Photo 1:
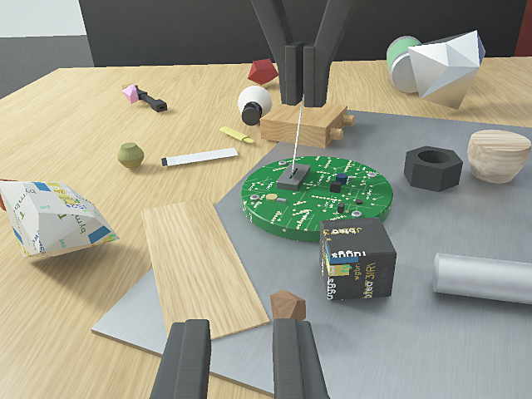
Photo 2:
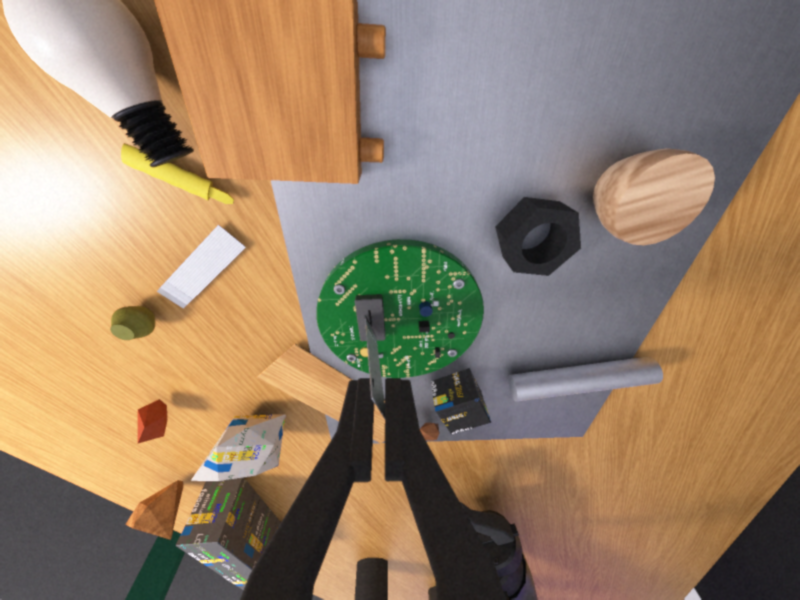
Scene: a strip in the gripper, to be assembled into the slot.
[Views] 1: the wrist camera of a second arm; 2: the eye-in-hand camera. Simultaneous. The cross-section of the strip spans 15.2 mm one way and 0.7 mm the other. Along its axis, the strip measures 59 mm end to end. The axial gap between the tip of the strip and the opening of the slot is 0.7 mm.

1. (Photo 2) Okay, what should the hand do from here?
Swing the strip's tail end 6 degrees left and 7 degrees farther from the camera, pivoting on its tip. Roll it 18 degrees clockwise, as seen from its tail end. Move the strip 2.3 mm closer to the camera. Then slide it straight in.

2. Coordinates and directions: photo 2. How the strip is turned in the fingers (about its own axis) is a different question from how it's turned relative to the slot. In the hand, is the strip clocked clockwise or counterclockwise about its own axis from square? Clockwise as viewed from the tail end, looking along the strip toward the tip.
Counterclockwise
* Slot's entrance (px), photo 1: [293, 173]
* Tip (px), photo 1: [292, 173]
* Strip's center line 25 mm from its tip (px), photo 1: [297, 137]
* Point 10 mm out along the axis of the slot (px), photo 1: [293, 159]
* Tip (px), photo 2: [370, 325]
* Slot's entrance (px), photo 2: [370, 321]
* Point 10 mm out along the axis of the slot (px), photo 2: [369, 333]
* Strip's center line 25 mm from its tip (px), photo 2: [373, 354]
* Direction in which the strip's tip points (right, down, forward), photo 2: [-0.15, -0.47, 0.87]
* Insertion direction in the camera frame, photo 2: [-0.03, -0.57, 0.82]
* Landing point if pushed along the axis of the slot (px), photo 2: [370, 324]
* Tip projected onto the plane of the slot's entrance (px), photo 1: [292, 174]

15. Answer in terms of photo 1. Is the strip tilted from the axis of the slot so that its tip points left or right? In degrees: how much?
8 degrees left

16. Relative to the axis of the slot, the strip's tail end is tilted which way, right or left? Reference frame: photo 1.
Right

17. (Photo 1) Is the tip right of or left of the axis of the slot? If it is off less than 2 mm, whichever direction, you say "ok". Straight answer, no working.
ok

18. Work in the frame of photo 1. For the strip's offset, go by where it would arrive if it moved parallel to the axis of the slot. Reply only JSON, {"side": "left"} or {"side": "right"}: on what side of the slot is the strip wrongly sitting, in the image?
{"side": "left"}
